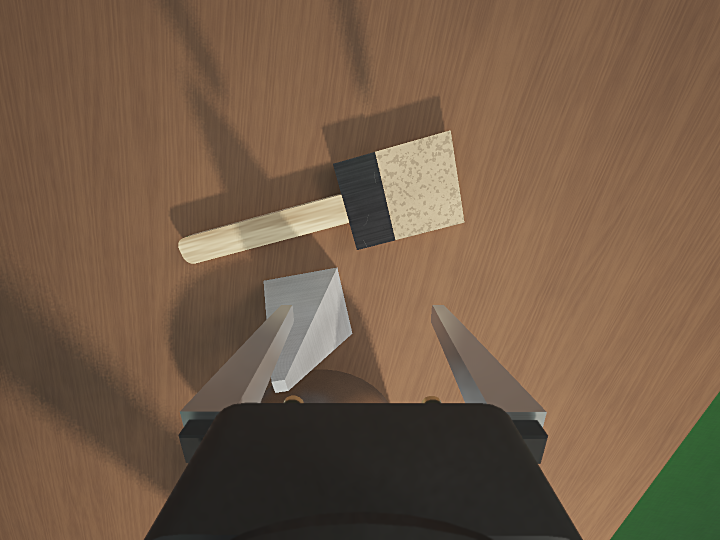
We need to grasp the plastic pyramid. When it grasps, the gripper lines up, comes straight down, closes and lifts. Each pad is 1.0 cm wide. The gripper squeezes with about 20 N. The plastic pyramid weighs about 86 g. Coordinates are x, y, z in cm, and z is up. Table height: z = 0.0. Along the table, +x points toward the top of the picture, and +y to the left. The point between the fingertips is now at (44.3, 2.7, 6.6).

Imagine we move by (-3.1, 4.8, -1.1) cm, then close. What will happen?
It's held firmly, and lifts cleanly.

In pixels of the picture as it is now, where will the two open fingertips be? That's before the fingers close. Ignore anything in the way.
(218, 351) and (340, 351)

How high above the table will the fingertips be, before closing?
5.5 cm

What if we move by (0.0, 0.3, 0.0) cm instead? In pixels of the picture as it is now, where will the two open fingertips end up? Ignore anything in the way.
(288, 313) and (426, 312)

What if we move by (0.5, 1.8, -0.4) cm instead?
(258, 299) and (394, 299)

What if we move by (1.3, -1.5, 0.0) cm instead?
(321, 290) and (463, 289)

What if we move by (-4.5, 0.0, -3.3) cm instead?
(309, 349) and (414, 349)

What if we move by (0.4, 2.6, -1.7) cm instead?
(252, 293) and (378, 292)

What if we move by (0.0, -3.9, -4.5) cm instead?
(367, 281) and (475, 281)

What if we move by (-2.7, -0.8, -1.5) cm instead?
(315, 342) and (434, 342)
